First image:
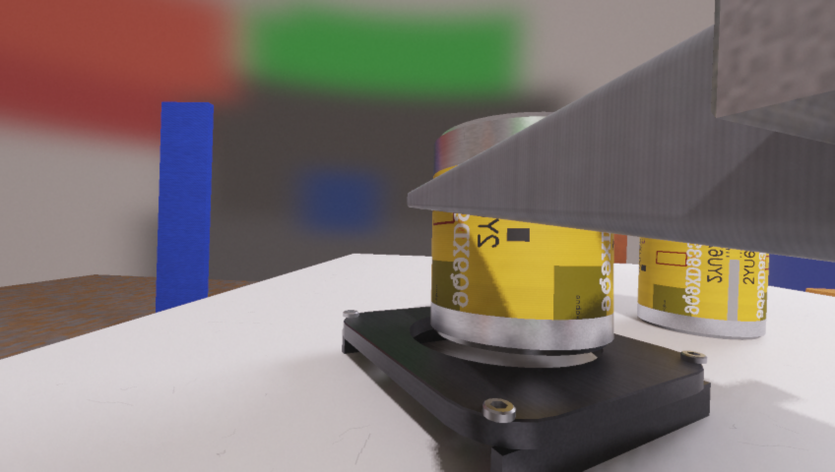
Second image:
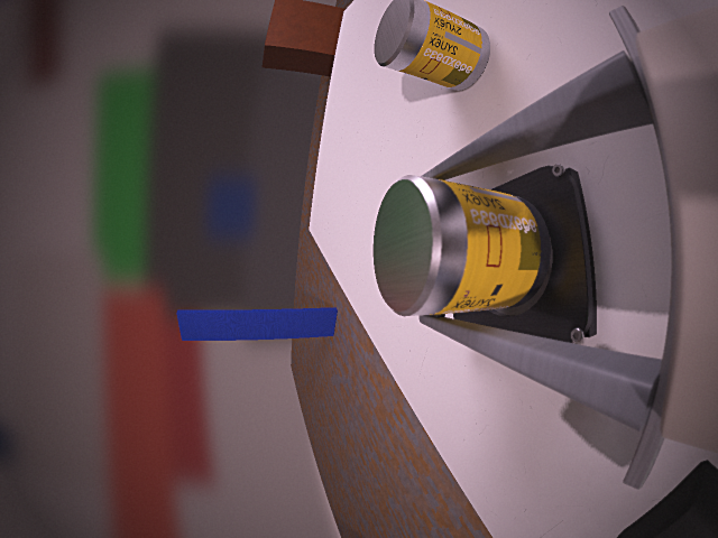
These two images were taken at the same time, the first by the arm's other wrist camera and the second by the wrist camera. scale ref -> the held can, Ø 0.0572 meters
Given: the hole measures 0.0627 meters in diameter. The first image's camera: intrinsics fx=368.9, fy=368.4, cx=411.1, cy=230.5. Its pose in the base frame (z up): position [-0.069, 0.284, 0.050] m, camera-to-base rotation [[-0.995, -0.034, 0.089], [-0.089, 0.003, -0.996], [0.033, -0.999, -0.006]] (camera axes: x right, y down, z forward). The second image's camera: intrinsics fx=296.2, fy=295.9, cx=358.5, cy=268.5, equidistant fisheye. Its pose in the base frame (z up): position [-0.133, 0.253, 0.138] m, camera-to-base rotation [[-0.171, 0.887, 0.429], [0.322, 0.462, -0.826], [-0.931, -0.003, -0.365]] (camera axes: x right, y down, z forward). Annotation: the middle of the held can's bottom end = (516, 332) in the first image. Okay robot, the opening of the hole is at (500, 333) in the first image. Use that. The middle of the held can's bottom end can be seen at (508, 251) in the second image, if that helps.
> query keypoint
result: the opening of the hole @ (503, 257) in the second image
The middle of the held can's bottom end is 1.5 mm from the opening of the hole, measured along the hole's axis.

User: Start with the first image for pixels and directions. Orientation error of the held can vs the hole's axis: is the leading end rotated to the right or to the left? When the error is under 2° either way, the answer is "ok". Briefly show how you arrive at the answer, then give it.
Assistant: Leading end at (516, 332)
30 mm back along its center line: (517, 242)
If it were straight, that would be at (519, 242)
The difference has a component of 2.3 px to the left
At about 3.11 px/mm, that's 2.3 / 3.11 = 0.7 mm
Its back end leans asin(0.7 / 30) = 1° that way, so its leading end points to the right
Answer: ok
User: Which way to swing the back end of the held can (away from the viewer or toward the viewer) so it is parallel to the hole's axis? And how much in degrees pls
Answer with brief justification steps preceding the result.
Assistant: If it were straight, the held can would be seen about 75° from end-on
It's seen about 78° from end-on
Its back end leans 78 - 75 = 3° away from the viewer, so its leading end points toward the viewer
Answer: Toward, 3°
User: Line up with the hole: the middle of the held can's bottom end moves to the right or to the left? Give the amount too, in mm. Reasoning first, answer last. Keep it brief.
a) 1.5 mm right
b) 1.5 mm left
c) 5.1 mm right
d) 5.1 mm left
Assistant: Leading end at (516, 332), hole at (500, 333)
Gap along the axis ≈ 1.5 mm
Pushed straight in, it lands at (516, 336)
Its miss has a component of 15.7 px to the right
Scale that way ≈ 3.07 px/mm
Offset = 15.7 / 3.07 = 5.1 mm
Answer: d
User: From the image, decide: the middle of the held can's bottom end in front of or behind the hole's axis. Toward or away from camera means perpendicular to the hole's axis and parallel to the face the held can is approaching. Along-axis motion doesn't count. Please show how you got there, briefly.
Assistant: The first image: leading end at (516, 332), hole at (500, 333)
The second image: leading end at (508, 251), hole at (503, 257)
Let g be the gap along the axis, d the offset away from the first image's camera, and s the offset to the right in the first image
s ≈ 5.1 mm
In the first image it looks 0.9 mm out along the axis: 0.97 g + 0.26 d - 0.01 s = 0.9
In the second image it looks -3.0 mm across the axis (down is positive): -0.56 d - 0.83 s = -3.0
Solving: g = 1.6 mm, d = -2.2 mm
Answer: In front
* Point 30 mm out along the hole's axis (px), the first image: (503, 246)
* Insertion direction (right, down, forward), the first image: [-0.03, 1.00, 0.01]
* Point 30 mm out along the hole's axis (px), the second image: (462, 255)
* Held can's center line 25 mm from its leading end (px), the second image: (473, 249)
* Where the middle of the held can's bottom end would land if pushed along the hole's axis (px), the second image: (510, 251)
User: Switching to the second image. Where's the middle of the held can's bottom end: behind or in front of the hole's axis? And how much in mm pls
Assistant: In front, 4.6 mm
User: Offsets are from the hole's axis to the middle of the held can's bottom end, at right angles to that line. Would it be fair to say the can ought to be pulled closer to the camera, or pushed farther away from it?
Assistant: pushed
